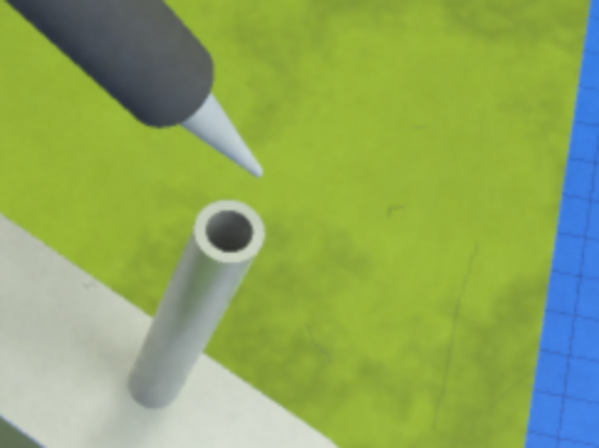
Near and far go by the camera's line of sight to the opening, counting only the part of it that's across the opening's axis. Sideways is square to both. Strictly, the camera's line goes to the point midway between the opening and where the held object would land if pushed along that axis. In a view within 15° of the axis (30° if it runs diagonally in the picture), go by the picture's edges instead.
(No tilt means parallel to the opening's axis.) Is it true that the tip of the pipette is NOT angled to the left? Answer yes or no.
yes

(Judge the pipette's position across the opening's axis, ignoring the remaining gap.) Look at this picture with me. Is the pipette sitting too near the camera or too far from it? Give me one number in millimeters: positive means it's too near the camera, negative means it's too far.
-0.8 mm

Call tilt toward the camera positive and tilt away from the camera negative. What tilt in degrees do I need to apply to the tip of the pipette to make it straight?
+23°
